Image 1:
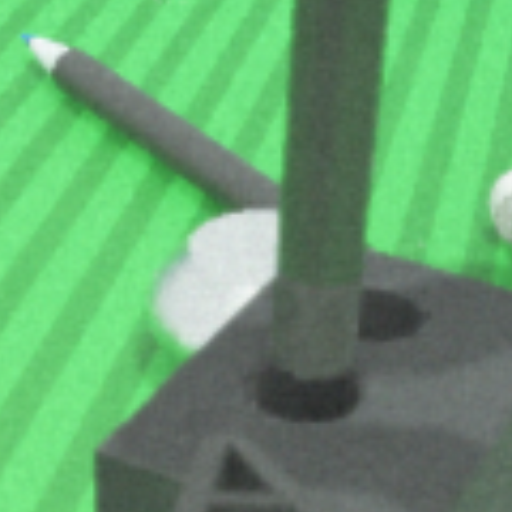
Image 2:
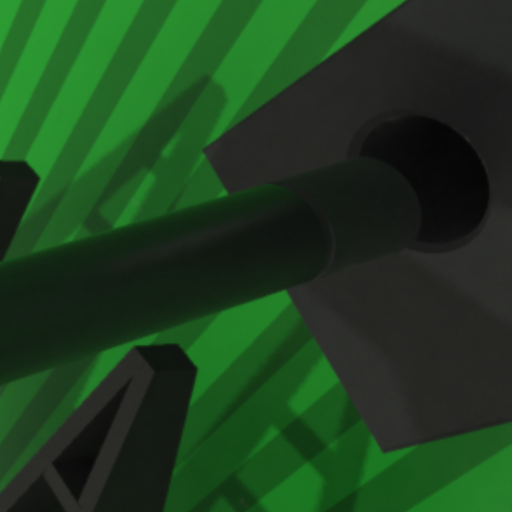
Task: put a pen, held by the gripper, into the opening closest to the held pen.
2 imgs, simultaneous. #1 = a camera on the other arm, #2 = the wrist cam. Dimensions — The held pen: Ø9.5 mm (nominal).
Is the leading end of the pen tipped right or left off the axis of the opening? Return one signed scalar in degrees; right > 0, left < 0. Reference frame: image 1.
0

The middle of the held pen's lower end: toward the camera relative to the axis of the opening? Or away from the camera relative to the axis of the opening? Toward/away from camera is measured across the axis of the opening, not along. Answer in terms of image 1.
Toward
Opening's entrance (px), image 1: (305,386)
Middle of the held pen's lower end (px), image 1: (311,361)
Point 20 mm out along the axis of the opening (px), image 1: (318,231)
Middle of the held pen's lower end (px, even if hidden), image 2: (379,203)
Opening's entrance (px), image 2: (414,181)
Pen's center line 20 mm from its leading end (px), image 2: (214,255)
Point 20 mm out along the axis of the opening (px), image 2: (252,231)
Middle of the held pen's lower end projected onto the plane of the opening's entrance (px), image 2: (412,192)
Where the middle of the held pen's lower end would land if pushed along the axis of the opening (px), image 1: (308,392)
